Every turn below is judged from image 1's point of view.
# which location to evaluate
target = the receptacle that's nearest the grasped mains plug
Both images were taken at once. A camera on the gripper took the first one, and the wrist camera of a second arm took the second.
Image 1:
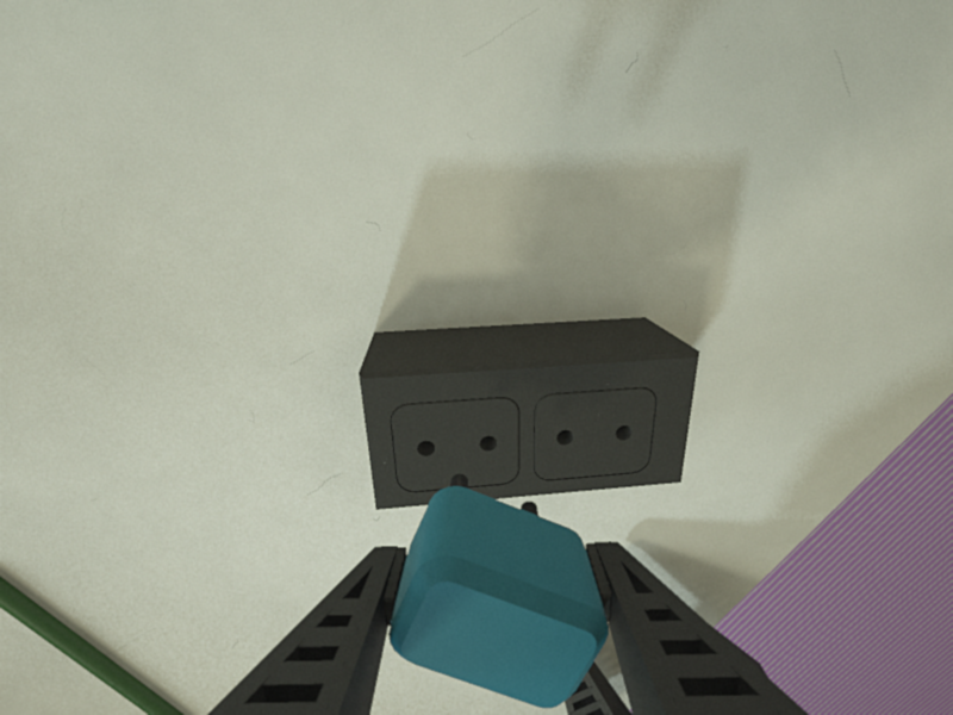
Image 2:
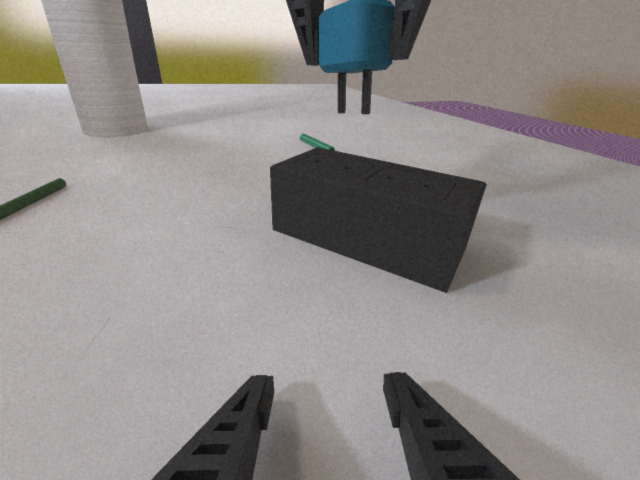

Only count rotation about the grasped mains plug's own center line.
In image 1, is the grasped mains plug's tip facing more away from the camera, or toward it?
away

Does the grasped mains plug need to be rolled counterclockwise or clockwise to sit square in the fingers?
counterclockwise

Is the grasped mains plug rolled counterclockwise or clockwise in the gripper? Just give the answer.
clockwise
